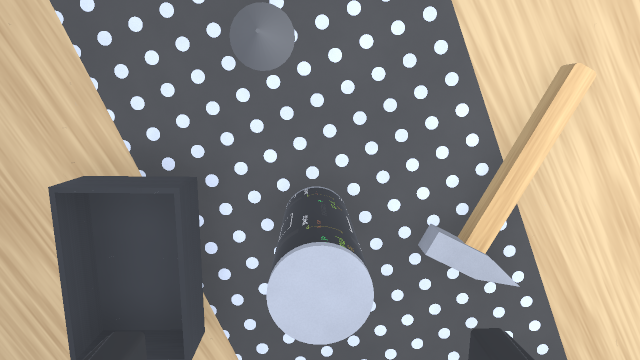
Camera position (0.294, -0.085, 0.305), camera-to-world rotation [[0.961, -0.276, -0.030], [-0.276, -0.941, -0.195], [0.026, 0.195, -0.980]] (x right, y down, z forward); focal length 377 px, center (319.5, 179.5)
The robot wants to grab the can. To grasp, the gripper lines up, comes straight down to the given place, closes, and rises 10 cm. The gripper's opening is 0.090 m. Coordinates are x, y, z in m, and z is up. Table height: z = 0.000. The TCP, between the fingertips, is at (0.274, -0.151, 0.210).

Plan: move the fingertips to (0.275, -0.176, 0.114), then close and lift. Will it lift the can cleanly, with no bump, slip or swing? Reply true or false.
true

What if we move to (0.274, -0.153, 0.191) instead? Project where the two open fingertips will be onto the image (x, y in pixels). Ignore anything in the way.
(174, 323) and (445, 321)

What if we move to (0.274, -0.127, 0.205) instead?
(124, 268) and (442, 267)

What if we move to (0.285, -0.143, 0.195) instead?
(189, 293) and (473, 291)

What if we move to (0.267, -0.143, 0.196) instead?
(136, 308) and (421, 306)
